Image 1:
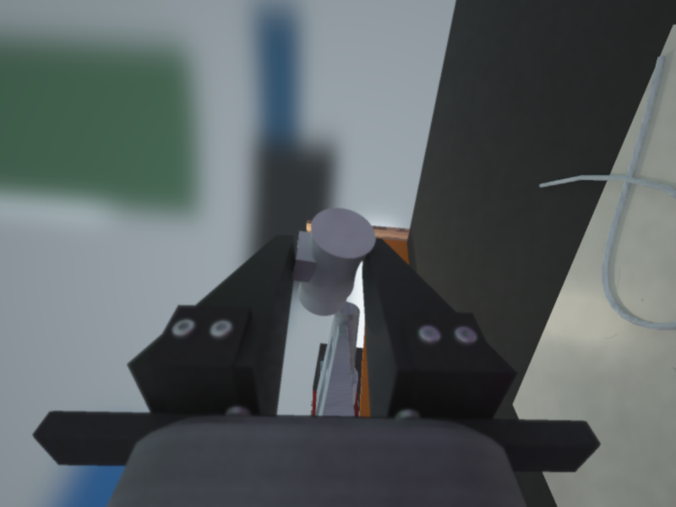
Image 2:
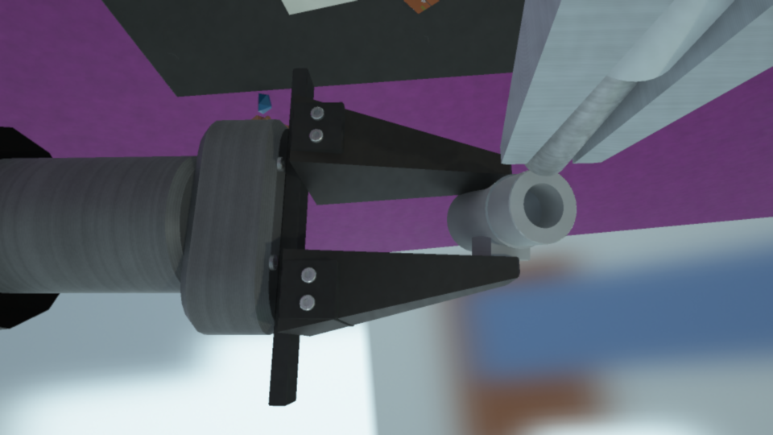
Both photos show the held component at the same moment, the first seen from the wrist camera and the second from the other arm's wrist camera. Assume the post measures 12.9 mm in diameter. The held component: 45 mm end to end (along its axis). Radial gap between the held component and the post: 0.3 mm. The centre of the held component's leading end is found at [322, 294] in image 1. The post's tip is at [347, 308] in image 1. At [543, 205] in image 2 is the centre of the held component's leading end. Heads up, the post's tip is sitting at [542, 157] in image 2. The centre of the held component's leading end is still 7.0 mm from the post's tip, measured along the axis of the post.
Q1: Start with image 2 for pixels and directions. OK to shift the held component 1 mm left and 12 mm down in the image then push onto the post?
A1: Not yet. That move goes the wrong way. Tilt the held component's tail end 17° right and 10° down in the image, pivoting on its leading end. Move the held component 1 mm left and 12 mm up in the image. Then guide it straight on.

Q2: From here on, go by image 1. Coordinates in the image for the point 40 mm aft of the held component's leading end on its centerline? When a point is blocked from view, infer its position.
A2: [340, 240]

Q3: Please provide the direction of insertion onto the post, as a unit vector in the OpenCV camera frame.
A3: [-0.04, 0.83, 0.56]

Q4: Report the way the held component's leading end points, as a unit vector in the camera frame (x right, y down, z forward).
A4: [-0.21, 0.61, 0.77]

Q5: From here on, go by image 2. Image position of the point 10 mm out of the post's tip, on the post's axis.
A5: [532, 171]

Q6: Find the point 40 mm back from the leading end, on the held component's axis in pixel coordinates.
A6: [482, 219]

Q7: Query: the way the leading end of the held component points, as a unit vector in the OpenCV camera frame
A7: [0.25, -0.11, -0.96]

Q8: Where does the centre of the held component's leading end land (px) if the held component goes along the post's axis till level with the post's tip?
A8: [551, 197]

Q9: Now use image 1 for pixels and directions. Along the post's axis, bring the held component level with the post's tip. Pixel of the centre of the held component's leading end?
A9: [322, 305]

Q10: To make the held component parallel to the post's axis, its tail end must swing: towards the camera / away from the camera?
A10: Away

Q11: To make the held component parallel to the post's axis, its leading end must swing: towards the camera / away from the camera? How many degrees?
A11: Towards, 17°
